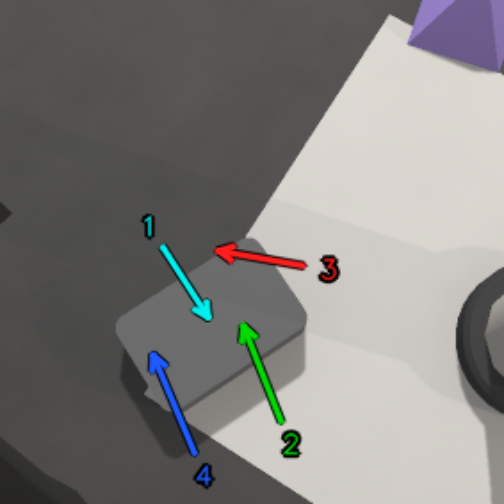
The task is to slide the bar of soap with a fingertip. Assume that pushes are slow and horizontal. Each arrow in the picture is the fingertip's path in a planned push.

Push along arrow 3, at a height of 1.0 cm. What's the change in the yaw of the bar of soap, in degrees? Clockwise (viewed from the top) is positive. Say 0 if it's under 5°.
-34
